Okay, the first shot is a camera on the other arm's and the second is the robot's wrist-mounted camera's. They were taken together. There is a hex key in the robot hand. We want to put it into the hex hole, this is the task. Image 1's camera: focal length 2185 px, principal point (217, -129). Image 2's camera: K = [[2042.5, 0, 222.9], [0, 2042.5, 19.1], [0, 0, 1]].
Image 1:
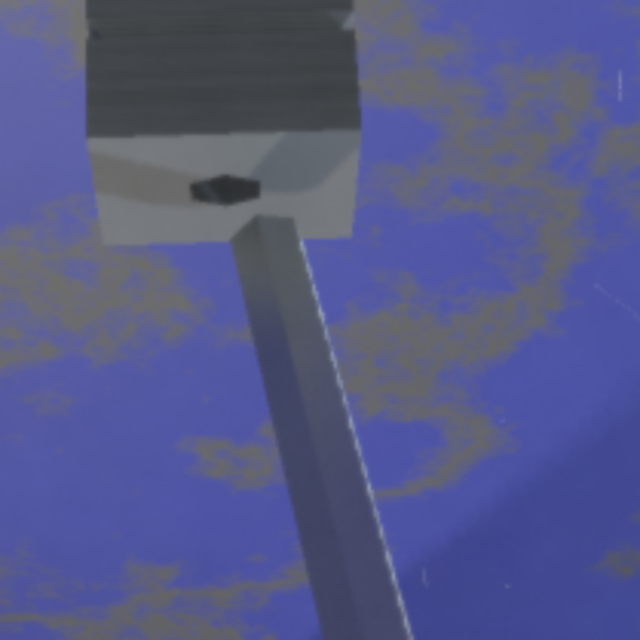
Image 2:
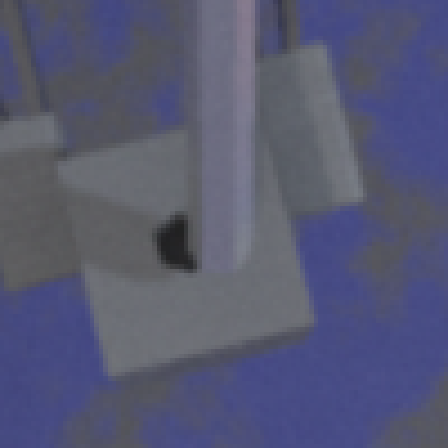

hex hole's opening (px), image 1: (225, 190)
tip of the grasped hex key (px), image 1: (266, 239)
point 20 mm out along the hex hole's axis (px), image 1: (234, 463)
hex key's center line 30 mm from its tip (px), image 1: (346, 555)
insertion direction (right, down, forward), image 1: [-0.03, -0.85, 0.52]
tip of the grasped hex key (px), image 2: (219, 251)
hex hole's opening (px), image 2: (184, 241)
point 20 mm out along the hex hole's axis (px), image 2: (177, 216)
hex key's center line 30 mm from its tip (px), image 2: (219, 30)
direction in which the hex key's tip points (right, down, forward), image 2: [0.00, 0.66, 0.76]
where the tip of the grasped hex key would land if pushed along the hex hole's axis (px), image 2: (220, 255)
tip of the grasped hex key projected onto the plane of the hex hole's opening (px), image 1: (264, 199)
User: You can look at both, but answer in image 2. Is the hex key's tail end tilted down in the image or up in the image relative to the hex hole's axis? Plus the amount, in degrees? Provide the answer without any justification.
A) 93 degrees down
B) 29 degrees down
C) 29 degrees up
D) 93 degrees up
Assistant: C
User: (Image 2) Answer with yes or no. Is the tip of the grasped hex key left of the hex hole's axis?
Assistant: no
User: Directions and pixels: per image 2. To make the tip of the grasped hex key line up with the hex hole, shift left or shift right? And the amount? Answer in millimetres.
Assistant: left, 3.2 mm
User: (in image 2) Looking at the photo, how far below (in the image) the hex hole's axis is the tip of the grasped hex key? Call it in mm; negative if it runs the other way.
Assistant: +1.2
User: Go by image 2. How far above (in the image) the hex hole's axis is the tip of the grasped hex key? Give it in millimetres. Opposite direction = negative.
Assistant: -1.2
